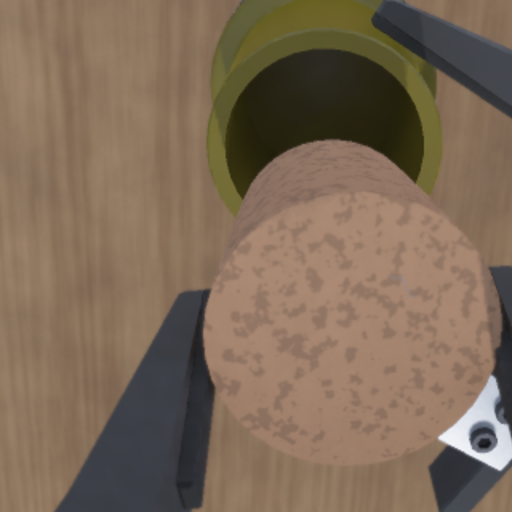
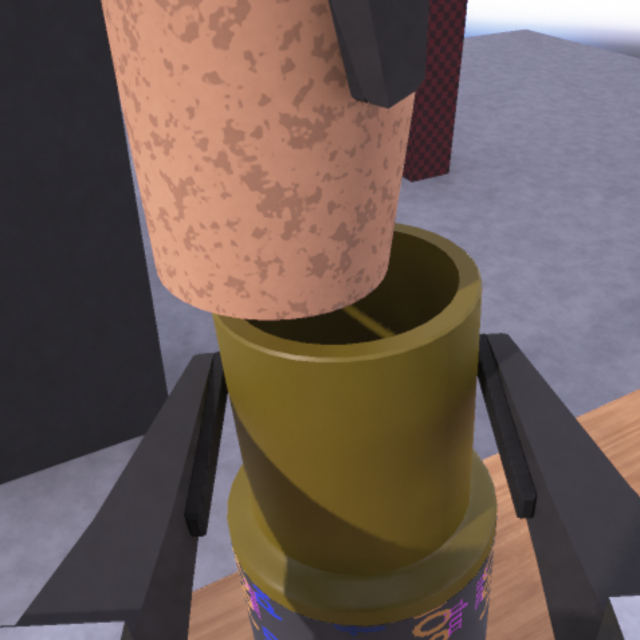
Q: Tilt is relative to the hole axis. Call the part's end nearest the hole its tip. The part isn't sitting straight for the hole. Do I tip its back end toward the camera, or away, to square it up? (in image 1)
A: Away

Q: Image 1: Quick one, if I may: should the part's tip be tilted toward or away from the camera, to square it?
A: Toward

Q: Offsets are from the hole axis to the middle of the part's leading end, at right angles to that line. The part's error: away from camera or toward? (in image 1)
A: Away from the camera.

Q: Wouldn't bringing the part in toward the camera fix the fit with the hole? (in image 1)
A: Yes

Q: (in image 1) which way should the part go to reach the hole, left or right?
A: left

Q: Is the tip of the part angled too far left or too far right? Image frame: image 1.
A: Too far left
